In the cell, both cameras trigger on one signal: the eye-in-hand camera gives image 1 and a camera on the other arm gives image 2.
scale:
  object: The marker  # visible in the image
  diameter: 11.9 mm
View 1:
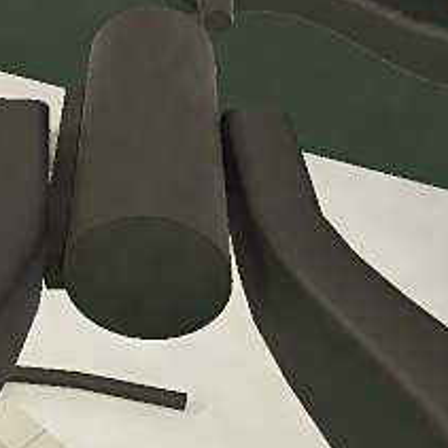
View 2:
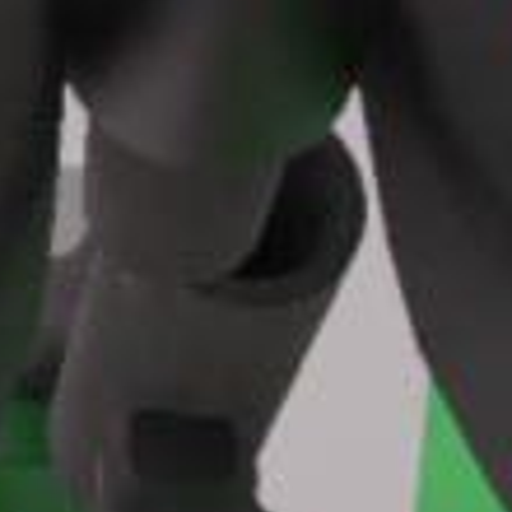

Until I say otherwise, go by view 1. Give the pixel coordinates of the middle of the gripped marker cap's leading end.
(151, 58)

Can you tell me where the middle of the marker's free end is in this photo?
(217, 21)

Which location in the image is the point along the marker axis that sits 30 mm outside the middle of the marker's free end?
(233, 170)

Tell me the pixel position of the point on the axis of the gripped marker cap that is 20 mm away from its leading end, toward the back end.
(149, 146)

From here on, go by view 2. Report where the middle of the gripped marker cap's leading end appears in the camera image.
(243, 187)

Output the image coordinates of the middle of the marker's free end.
(153, 289)

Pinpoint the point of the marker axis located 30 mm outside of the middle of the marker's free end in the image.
(113, 478)

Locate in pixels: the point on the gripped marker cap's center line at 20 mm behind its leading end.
(193, 320)

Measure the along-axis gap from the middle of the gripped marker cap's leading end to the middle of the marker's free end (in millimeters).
1

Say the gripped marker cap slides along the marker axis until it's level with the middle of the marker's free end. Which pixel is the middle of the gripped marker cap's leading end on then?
(244, 181)

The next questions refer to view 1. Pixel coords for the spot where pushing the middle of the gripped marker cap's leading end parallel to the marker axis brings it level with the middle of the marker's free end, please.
(151, 54)

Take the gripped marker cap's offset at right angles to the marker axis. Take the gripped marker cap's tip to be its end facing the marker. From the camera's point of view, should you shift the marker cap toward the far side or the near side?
The near side

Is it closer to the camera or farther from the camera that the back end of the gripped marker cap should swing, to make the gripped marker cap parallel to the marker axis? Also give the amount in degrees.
2.9 degrees farther
